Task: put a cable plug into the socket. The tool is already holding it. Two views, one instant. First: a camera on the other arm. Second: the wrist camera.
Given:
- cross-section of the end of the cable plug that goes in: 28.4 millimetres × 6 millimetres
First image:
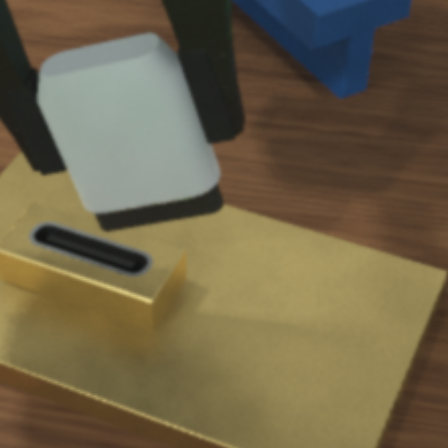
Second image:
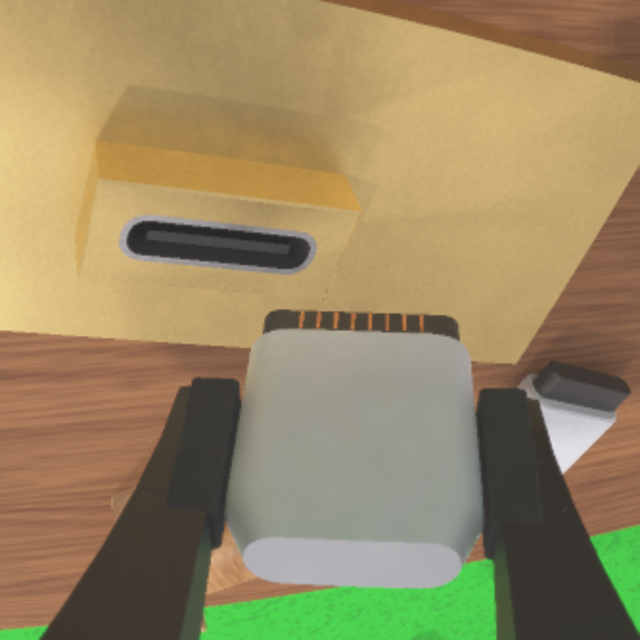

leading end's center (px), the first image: (161, 215)
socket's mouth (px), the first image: (90, 248)
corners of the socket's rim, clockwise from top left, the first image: (43, 222), (152, 257), (139, 276), (29, 239)
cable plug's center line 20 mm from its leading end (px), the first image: (132, 141)
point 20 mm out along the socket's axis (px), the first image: (84, 184)
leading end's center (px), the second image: (361, 327)
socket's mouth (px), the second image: (220, 245)
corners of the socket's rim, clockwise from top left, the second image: (132, 218), (314, 238), (301, 270), (123, 253)
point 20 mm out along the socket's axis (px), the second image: (244, 339)
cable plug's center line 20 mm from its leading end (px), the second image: (357, 428)
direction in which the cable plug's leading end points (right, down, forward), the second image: [0.06, -0.63, 0.78]
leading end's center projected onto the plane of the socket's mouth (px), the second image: (332, 252)
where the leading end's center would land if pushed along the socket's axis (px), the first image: (162, 268)
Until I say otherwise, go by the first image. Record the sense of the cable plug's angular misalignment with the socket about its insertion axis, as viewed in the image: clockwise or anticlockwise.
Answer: anticlockwise
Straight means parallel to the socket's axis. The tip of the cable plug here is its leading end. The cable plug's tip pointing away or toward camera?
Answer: toward
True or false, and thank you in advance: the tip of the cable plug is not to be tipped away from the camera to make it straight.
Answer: False
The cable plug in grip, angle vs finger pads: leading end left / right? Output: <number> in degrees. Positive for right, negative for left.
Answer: 0
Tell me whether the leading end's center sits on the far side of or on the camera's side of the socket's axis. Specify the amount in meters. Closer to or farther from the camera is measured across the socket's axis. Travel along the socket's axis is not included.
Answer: 0.008 m to the camera's side
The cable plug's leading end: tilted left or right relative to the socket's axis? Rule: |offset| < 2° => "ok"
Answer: right
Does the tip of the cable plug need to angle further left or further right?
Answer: Further left
